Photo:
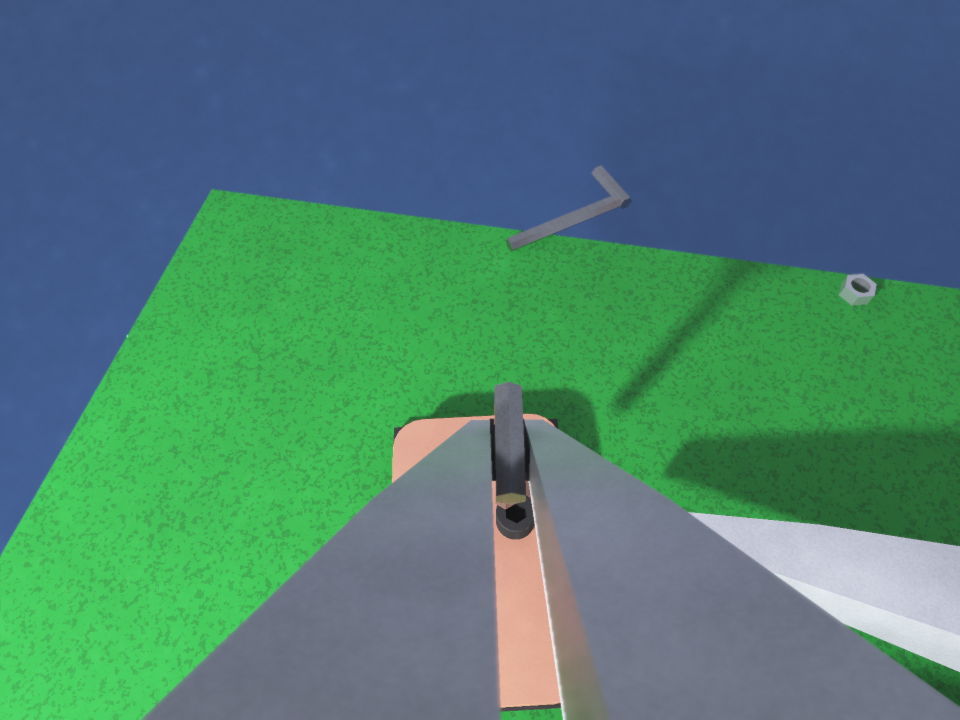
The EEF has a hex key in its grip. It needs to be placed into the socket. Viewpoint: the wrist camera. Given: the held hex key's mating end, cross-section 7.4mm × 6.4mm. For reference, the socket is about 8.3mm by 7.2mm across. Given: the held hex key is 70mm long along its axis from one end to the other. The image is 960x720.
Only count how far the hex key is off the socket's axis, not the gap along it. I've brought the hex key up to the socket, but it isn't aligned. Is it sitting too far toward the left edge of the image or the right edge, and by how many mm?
The left edge, 4 mm
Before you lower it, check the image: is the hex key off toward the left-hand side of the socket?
Yes
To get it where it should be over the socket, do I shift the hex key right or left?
right
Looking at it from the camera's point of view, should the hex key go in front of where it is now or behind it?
behind
